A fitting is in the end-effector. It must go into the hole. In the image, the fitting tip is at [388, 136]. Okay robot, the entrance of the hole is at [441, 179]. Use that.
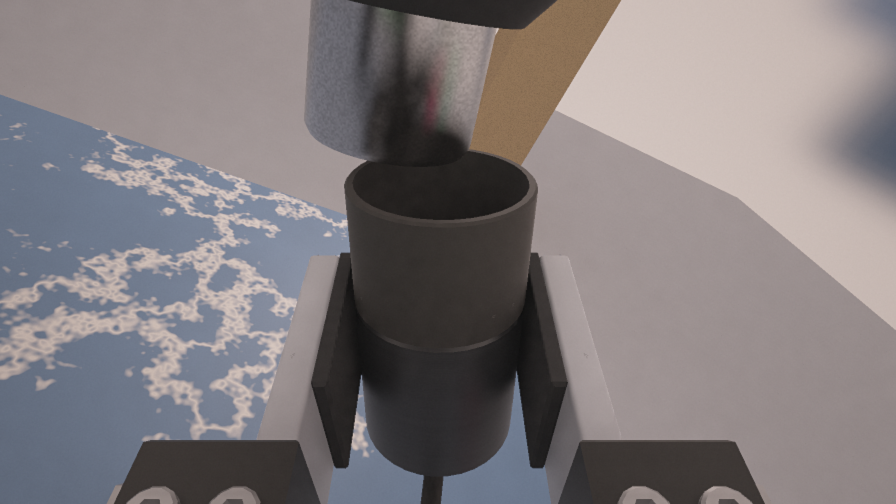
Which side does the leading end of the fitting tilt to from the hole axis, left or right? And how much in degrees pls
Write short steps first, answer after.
Leading end at [388, 136]
10 mm back along its center line: [397, 73]
If it were straight, that would be at [385, 72]
The difference has a component of 11.5 px right
At about 6.54 px/mm, that's 11.5 / 6.54 = 1.8 mm
Its back end leans asin(1.8 / 10) = 10° that way, so its leading end points left
Answer: 10 deg left
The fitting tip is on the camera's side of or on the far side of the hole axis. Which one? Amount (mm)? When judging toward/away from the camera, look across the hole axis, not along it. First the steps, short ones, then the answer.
Leading end at [388, 136], hole at [441, 179]
Gap along the axis ≈ 4.3 mm
Pushed straight in, it lands at [389, 161]
Its miss has a component of 18.5 px away from the camera
Scale that way ≈ 2.37 px/mm
Offset = 18.5 / 2.37 = 7.8 mm
Answer: 7.8 mm to the far side
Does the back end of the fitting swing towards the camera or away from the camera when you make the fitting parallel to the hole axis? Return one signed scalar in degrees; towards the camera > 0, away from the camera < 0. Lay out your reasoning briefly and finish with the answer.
Leading end at [388, 136]
10 mm back along its center line: [397, 73]
If it were straight, that would be at [385, 72]
The difference has a component of 0.2 px away from the camera
At about 1.42 px/mm, that's 0.2 / 1.42 = 0.1 mm
Its back end leans asin(0.1 / 10) = 1° that way, so its leading end points towards the camera
Answer: 1
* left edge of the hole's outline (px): [353, 180]
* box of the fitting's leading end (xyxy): [308, 111, 464, 166]
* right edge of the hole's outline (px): [527, 178]
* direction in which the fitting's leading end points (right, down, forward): [-0.19, 0.86, 0.47]
